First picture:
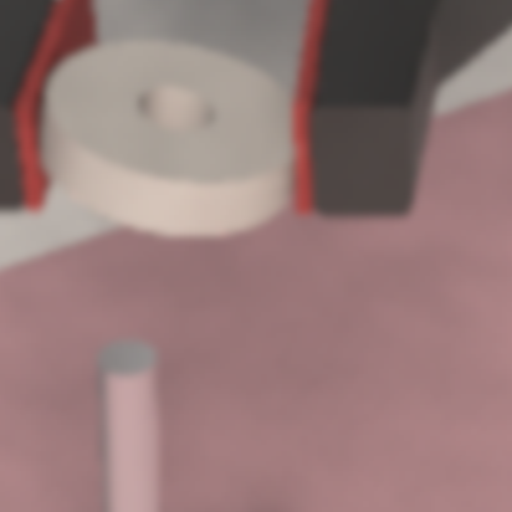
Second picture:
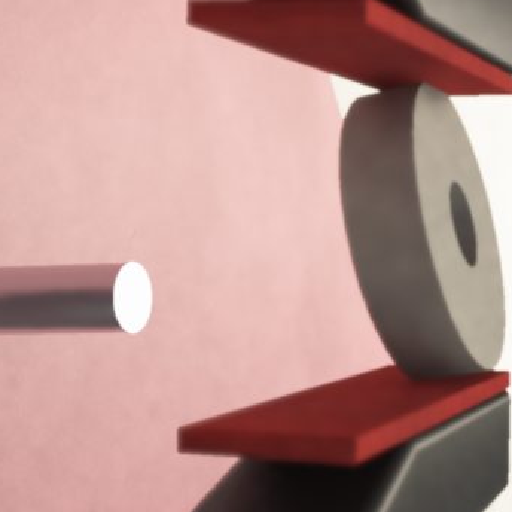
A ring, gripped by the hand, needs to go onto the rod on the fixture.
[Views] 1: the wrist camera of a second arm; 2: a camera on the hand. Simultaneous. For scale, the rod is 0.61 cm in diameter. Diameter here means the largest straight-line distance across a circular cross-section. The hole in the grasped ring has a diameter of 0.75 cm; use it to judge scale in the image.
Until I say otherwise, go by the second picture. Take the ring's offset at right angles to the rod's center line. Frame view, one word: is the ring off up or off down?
up
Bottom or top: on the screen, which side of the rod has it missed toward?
top
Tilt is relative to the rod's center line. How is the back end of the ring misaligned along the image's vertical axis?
Tilted up
